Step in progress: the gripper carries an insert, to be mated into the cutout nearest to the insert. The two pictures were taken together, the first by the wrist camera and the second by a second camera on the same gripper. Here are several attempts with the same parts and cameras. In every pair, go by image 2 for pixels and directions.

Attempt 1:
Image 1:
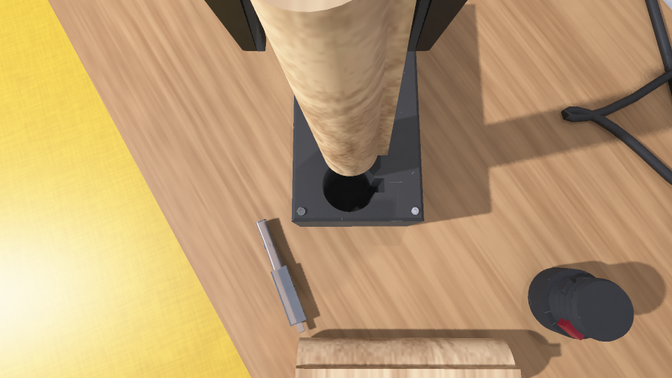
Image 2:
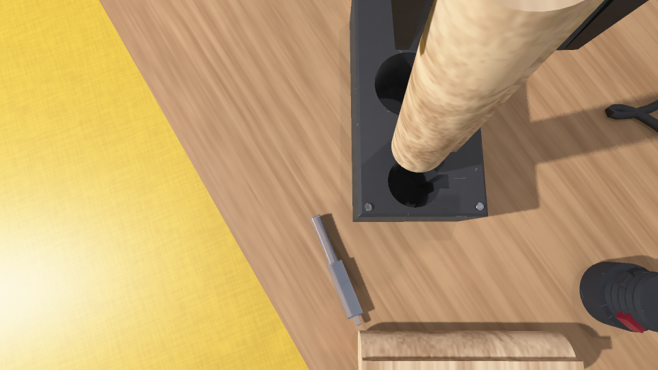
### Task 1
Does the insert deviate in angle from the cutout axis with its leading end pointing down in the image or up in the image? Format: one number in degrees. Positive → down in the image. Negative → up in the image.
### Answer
1
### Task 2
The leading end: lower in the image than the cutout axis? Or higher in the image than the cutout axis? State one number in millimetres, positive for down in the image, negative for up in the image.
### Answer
-17.5
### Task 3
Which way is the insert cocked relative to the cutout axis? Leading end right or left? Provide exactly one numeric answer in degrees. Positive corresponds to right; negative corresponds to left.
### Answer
5
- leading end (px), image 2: [418, 145]
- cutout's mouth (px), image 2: [414, 181]
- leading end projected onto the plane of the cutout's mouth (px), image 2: [413, 151]

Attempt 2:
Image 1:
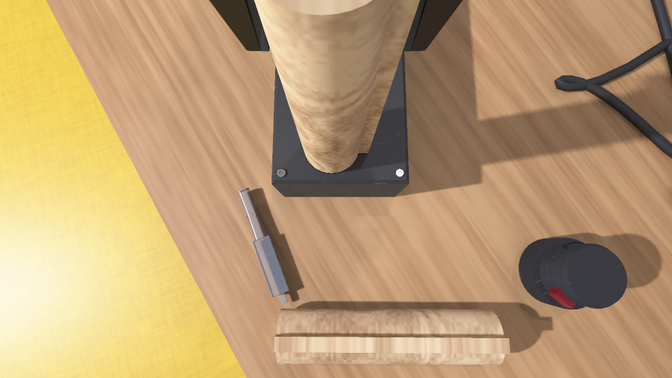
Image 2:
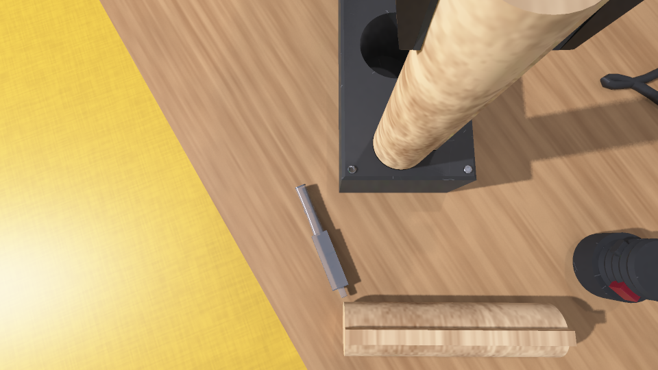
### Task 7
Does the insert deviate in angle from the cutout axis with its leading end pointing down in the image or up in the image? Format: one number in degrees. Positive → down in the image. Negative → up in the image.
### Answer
0
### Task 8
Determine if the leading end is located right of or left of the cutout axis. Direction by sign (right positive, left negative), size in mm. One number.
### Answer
0.0
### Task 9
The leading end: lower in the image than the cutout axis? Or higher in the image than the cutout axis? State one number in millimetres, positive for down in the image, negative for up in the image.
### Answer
0.0
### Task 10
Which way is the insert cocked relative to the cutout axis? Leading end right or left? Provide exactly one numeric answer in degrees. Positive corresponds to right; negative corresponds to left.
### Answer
0
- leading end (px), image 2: [400, 143]
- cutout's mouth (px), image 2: [399, 143]
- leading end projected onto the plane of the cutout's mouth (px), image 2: [399, 143]
